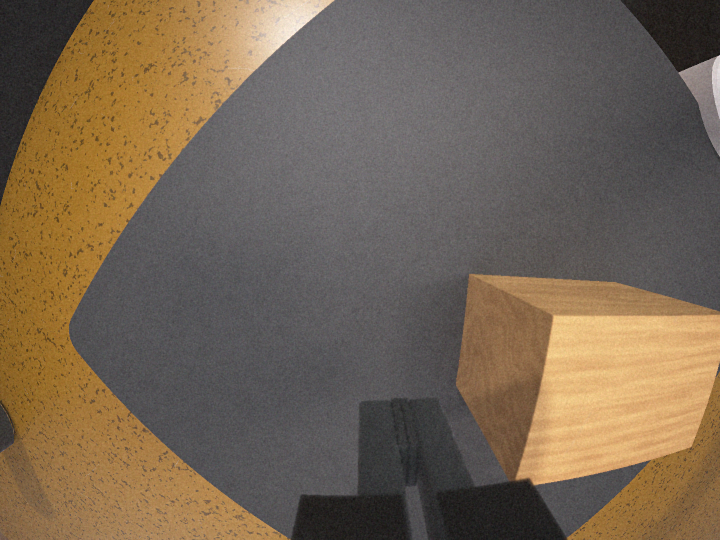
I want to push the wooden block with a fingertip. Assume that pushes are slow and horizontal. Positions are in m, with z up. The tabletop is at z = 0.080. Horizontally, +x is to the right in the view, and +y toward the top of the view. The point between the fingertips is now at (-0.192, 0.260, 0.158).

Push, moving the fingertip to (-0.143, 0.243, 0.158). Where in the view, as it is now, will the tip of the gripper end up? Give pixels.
(532, 446)

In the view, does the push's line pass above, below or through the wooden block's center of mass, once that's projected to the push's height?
Below it

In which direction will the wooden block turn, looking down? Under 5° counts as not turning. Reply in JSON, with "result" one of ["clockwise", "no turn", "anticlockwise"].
{"result": "anticlockwise"}

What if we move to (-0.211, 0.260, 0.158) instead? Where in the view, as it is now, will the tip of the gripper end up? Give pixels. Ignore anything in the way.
(338, 416)

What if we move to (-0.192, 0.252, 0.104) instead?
(387, 372)
